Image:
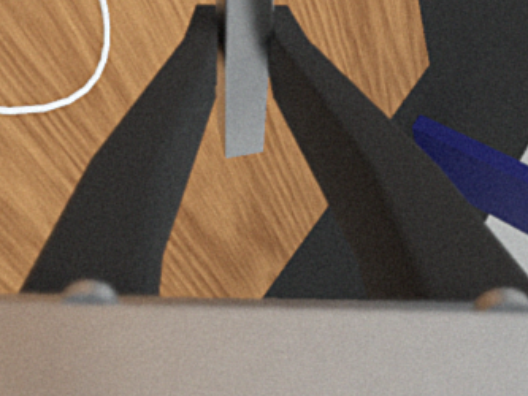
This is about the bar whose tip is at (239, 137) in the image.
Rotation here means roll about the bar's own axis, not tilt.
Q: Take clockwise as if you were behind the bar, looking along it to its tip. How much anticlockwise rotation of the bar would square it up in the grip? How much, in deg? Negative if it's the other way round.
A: -11
